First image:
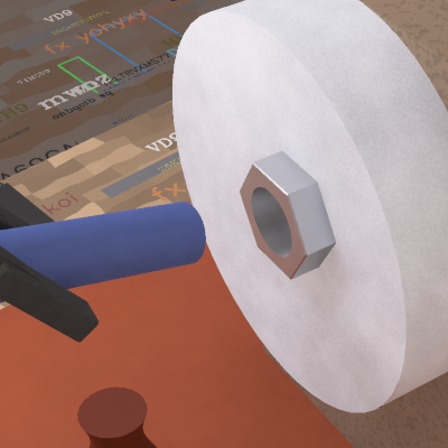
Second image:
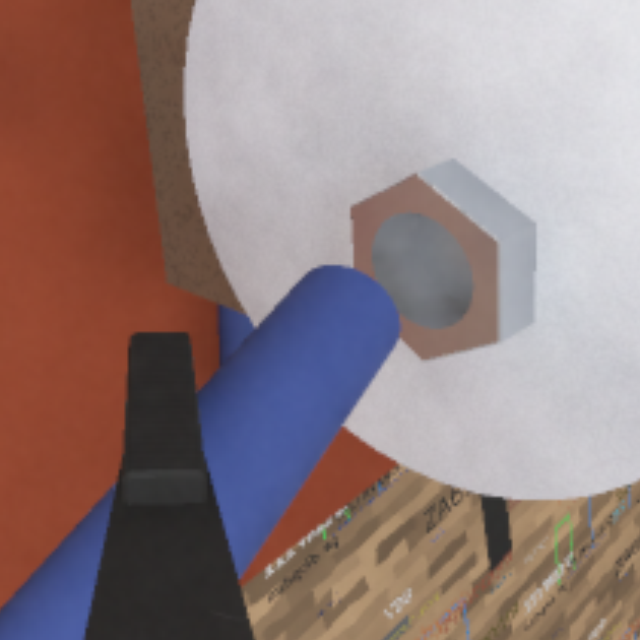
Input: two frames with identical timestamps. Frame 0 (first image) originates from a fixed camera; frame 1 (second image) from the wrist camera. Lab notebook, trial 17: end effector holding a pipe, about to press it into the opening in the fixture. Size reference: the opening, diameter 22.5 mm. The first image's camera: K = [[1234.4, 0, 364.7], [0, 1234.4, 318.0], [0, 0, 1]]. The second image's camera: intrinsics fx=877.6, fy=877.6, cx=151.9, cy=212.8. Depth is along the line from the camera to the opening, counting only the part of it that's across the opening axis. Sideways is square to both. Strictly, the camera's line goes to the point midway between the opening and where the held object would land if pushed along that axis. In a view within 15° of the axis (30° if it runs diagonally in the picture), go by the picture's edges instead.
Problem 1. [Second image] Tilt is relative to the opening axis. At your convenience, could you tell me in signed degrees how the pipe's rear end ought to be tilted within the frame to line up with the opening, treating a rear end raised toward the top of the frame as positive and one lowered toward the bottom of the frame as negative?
+16°
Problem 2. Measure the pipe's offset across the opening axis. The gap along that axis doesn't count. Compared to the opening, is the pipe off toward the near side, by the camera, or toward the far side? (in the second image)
Toward the near side, 7.0 mm.
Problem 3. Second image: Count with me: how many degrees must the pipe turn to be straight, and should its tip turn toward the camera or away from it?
12 degrees, toward the camera.
